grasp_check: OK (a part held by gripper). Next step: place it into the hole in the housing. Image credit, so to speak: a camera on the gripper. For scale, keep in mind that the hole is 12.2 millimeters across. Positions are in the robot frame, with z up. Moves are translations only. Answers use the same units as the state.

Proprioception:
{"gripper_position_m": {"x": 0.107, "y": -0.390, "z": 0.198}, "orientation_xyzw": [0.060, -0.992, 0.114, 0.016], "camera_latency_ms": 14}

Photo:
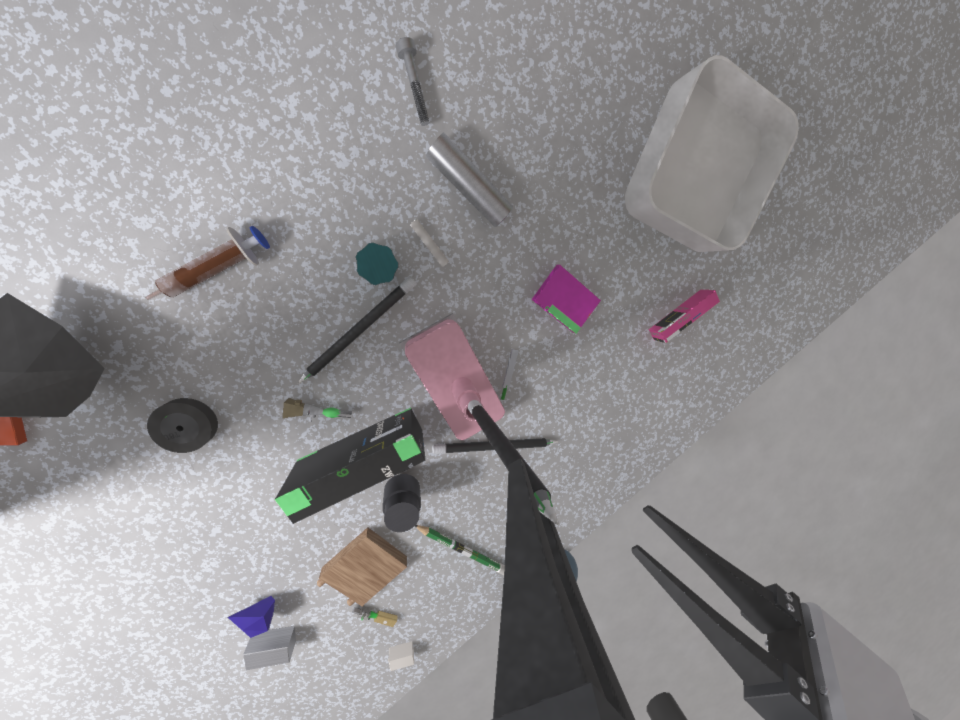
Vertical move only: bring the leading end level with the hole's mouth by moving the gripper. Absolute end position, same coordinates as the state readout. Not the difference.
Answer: {"x": 0.107, "y": -0.390, "z": 0.195}
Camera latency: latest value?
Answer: 14 ms
